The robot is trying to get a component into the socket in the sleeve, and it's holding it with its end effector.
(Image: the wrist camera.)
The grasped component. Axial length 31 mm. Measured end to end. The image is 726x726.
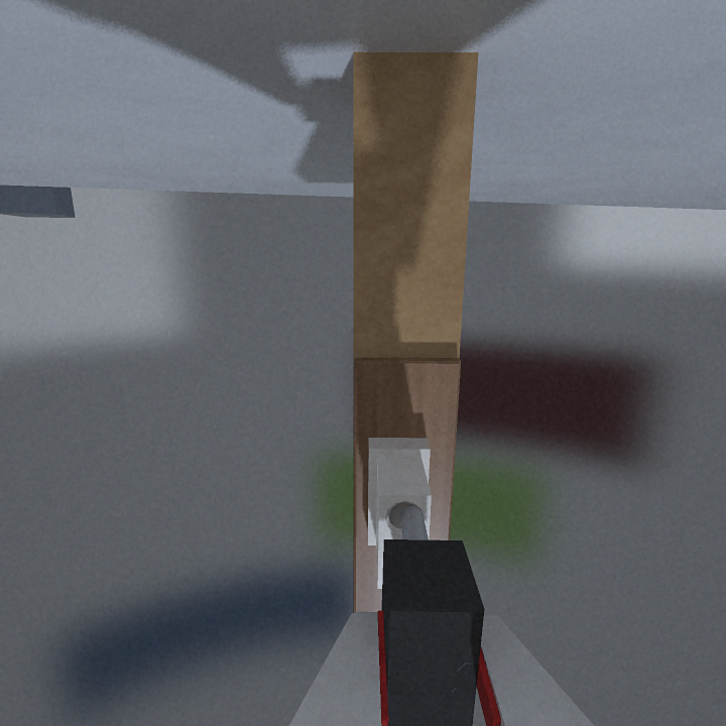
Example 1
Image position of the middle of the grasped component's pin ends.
[410, 542]
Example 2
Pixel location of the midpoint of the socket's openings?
[403, 543]
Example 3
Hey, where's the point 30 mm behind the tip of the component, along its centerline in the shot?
[430, 676]
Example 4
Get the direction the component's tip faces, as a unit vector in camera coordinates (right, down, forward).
[0.00, -0.26, 0.96]
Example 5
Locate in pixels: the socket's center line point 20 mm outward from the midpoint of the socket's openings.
[413, 621]
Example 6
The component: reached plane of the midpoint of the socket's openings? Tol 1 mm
yes
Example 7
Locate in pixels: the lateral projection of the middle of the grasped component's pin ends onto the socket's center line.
[403, 544]
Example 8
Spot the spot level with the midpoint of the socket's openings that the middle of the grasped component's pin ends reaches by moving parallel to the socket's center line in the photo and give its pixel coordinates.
[410, 541]
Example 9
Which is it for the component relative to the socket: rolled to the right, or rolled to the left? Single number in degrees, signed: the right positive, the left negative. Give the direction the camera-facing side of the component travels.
0.5
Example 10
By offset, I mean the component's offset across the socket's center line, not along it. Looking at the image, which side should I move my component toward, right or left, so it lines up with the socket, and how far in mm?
Left, 1.5 mm
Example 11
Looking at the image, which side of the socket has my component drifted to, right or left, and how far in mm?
Right, 1.5 mm
